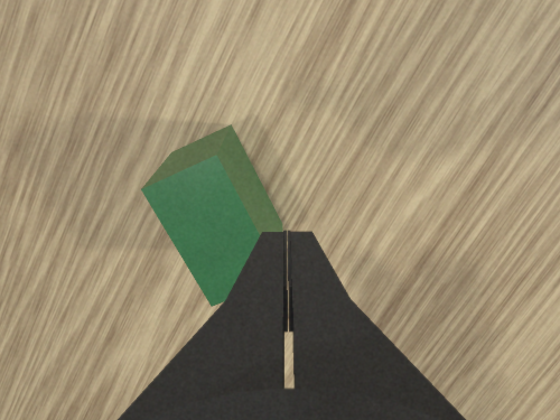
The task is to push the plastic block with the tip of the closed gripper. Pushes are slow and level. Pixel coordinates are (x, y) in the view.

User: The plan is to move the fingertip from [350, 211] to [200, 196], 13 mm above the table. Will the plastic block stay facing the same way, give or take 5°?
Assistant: No
